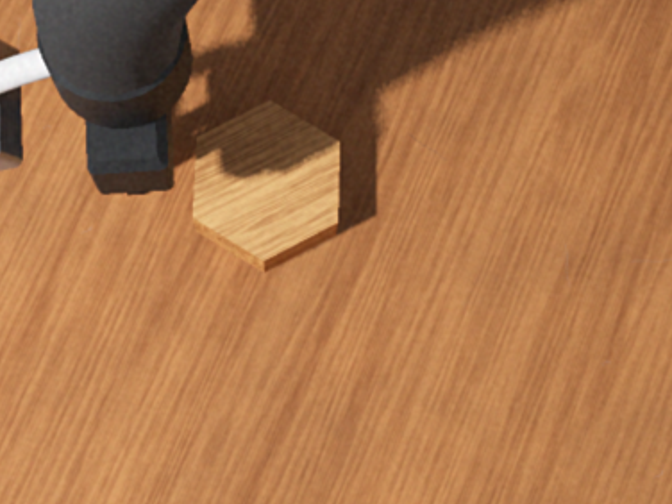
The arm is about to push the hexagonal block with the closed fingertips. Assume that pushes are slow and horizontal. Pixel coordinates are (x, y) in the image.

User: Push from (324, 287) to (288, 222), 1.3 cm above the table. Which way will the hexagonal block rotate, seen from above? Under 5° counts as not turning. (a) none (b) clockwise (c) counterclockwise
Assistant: a
